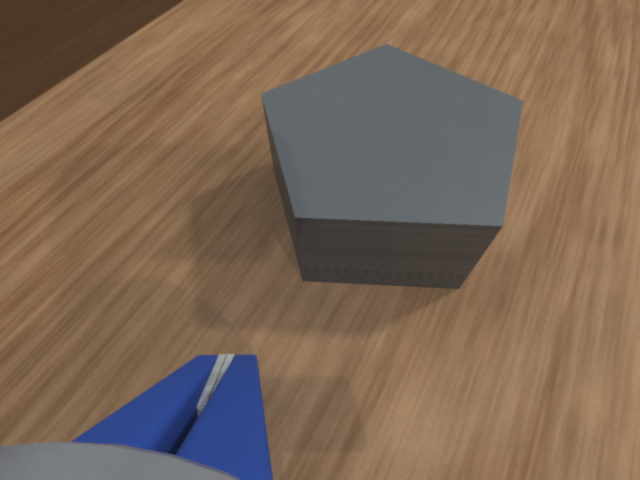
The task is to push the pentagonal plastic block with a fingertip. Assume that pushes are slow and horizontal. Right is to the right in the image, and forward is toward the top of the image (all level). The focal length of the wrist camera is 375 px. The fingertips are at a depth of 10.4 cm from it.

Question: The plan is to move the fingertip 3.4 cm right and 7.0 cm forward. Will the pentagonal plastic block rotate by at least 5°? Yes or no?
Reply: Yes
